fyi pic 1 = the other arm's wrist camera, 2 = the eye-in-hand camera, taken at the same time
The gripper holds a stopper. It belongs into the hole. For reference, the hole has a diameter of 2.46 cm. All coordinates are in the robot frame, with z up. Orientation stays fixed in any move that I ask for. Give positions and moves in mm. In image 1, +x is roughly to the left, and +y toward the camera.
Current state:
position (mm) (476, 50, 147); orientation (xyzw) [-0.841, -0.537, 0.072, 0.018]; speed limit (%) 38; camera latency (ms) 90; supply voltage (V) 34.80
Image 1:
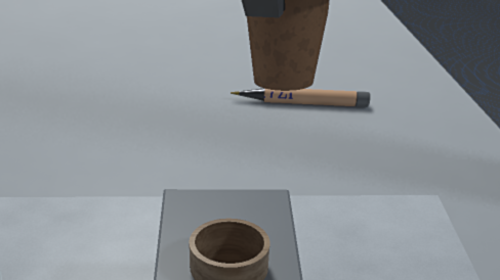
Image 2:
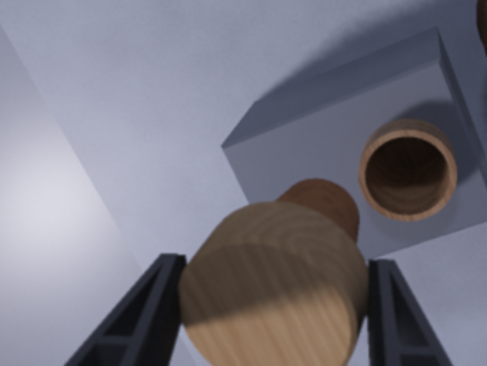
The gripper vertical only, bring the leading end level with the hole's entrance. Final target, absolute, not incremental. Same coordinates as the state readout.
(476, 50, 94)
